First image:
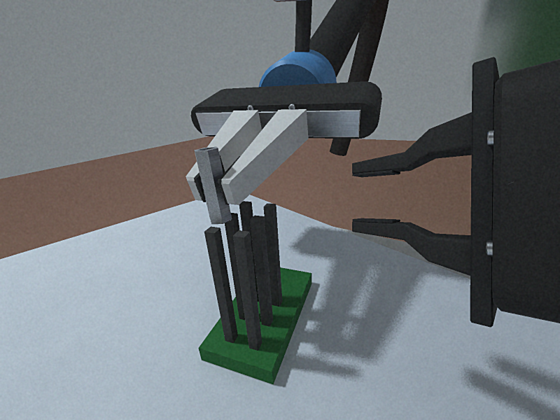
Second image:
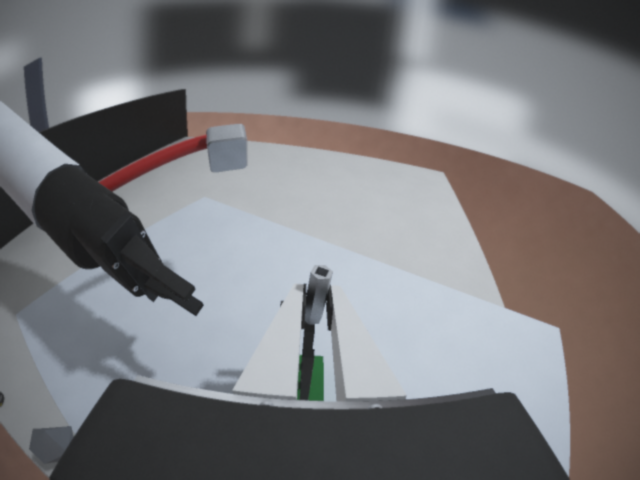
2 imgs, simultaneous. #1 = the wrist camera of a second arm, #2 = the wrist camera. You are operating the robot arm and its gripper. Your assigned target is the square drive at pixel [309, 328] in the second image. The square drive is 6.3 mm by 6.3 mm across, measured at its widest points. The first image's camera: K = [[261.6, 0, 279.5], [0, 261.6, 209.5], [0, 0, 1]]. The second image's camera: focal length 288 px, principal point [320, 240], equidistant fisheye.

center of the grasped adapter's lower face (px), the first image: [221, 220]
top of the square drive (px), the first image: [230, 215]
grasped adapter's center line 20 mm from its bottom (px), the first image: [213, 185]
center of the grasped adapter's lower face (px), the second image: [312, 317]
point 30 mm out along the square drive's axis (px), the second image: [313, 294]
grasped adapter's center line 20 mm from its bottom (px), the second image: [316, 296]
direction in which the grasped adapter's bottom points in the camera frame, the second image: [-0.15, 0.82, 0.56]
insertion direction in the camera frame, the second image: [-0.09, 0.83, 0.56]
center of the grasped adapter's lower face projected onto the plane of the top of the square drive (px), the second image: [312, 318]
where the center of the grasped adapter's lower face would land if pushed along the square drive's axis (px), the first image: [221, 220]
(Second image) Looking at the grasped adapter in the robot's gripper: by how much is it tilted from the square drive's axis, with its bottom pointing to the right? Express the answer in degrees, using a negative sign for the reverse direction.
-3
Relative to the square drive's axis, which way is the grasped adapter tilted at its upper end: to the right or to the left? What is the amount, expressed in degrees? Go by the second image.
3 degrees right
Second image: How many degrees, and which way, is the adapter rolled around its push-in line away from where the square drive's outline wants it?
19° clockwise.
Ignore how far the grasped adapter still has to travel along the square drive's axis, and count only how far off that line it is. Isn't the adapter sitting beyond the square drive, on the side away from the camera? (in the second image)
Yes
